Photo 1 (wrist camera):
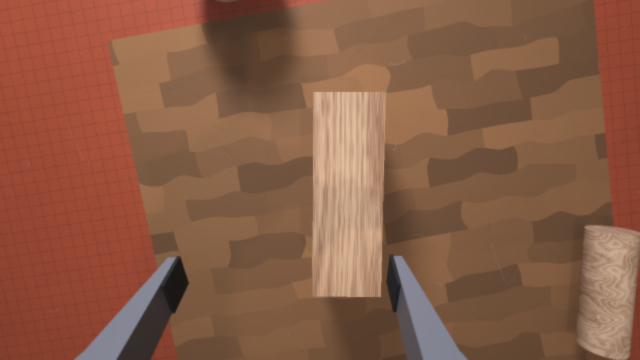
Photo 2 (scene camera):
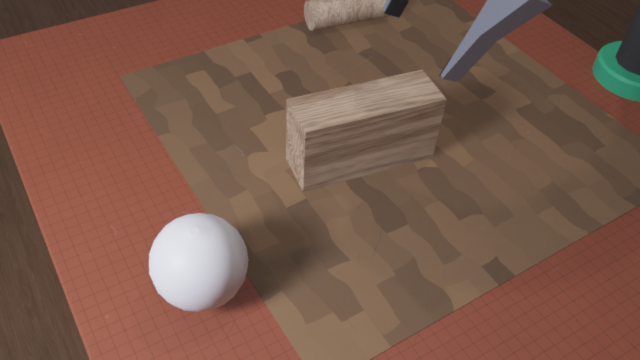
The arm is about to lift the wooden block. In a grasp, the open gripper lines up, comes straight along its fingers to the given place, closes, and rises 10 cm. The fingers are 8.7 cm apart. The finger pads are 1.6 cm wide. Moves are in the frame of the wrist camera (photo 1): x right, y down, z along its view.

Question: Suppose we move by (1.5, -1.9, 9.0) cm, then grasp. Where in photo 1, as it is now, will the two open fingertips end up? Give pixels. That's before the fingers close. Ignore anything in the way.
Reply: (260, 207) and (381, 205)

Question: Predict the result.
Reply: It's held firmly, and lifts cleanly.

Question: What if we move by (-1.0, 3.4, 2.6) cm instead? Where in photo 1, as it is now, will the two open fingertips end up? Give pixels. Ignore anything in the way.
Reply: (187, 322) and (357, 321)

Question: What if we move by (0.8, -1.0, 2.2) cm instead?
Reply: (220, 236) and (394, 234)

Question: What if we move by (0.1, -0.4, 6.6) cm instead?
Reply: (231, 234) and (367, 232)

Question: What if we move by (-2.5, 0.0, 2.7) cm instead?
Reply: (159, 254) and (328, 253)

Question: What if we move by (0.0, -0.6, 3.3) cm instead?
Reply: (211, 241) and (374, 239)

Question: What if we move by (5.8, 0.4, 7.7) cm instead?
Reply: (320, 243) and (449, 242)

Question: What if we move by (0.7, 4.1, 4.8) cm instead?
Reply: (233, 316) and (382, 315)
